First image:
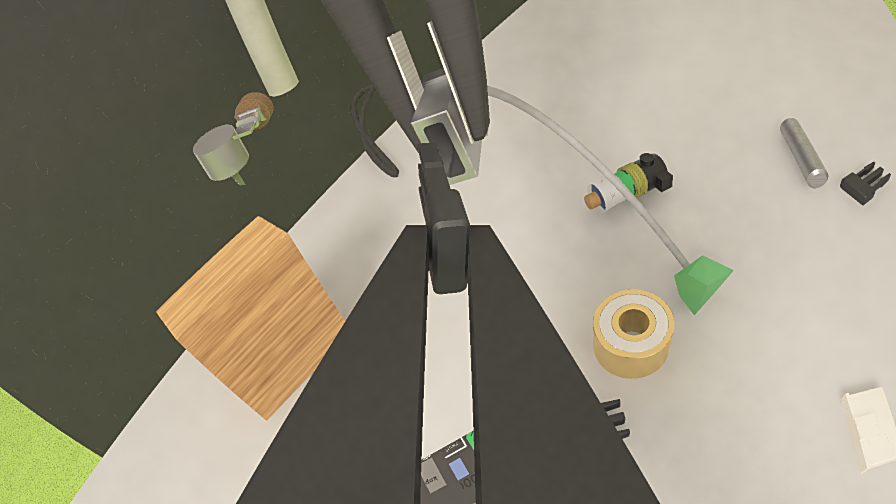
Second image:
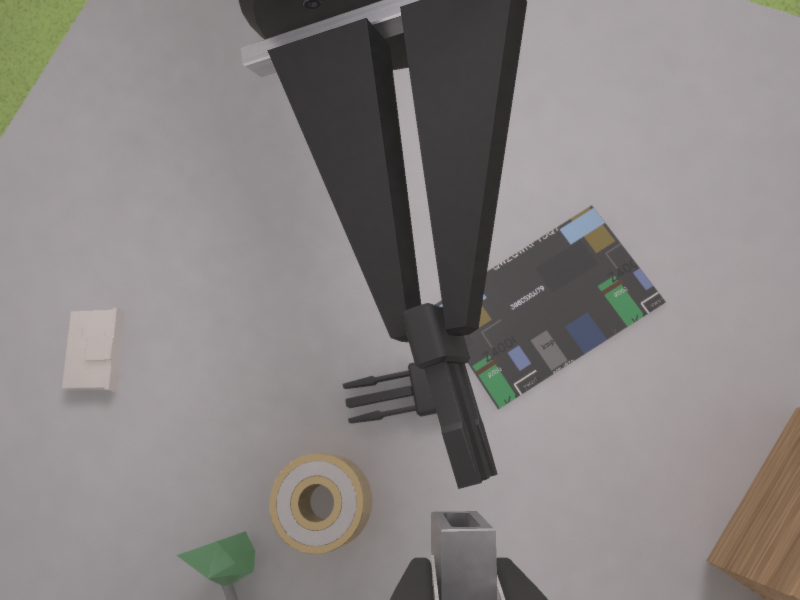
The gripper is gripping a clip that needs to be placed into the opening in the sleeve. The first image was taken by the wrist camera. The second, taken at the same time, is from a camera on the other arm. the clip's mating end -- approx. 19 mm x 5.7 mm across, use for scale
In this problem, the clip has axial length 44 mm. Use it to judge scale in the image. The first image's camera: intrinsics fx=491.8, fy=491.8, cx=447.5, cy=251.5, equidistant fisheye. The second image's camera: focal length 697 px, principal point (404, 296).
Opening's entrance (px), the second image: (460, 519)
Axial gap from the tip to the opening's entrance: 9.0 mm
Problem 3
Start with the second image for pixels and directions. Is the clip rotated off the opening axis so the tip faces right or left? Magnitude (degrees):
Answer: Right, 15°
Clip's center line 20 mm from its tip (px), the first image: (436, 204)
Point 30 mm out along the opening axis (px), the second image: (458, 395)
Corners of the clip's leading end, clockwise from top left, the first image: (417, 143), (436, 142), (436, 190), (418, 191)
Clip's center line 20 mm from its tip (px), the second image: (455, 401)
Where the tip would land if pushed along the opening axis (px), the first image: (431, 152)
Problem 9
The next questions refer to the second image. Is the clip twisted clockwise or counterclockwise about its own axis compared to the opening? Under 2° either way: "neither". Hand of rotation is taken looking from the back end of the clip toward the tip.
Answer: Clockwise
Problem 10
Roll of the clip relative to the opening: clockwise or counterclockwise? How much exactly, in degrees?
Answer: Clockwise, 24°
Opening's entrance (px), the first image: (445, 150)
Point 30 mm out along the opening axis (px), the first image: (432, 205)
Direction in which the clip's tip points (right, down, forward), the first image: [-0.16, -0.64, 0.75]
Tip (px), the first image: (427, 167)
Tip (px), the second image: (478, 481)
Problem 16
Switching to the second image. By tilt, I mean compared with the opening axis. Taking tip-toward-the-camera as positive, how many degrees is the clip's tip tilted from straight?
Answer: 3 degrees
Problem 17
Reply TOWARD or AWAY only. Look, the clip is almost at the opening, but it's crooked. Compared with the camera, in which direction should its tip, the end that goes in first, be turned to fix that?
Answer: AWAY
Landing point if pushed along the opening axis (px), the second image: (479, 519)
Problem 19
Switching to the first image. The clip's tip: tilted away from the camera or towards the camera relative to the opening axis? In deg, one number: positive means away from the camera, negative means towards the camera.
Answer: 5
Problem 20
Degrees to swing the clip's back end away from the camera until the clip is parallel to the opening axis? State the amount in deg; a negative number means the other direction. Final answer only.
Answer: 5
